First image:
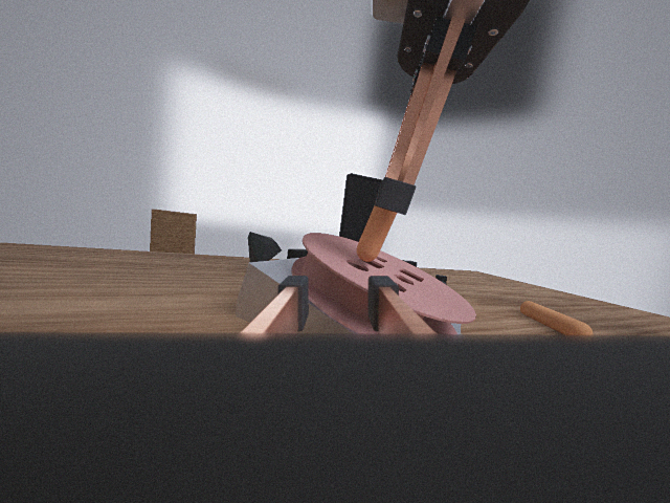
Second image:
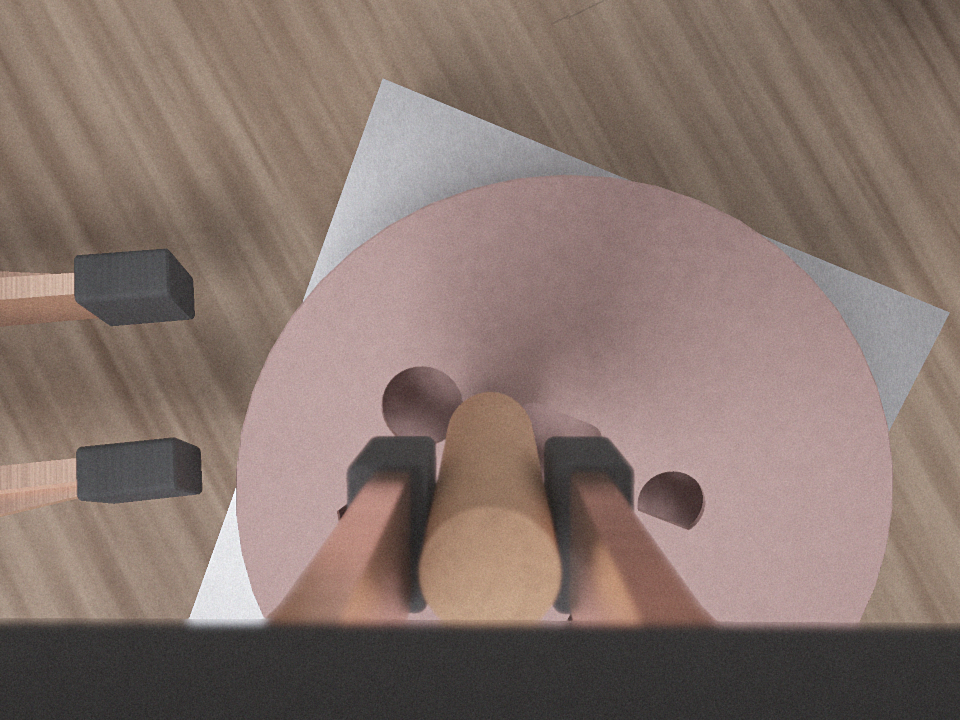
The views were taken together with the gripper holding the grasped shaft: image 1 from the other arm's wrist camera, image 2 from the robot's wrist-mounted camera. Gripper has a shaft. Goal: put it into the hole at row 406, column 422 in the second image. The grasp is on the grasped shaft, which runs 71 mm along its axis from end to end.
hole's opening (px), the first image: (357,265)
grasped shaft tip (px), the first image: (363,260)
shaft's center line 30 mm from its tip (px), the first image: (379,223)
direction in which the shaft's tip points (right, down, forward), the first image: [-0.37, 0.90, 0.23]
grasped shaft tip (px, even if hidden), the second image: (490,423)
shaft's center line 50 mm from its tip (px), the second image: (490,510)
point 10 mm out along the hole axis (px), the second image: (417,418)
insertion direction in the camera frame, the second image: [0.01, -0.18, 0.98]
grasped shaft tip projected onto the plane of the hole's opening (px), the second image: (490,421)
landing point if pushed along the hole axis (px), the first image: (362,262)
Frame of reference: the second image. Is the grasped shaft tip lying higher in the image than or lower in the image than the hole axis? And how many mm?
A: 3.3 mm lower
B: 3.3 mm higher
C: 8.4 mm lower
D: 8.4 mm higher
A
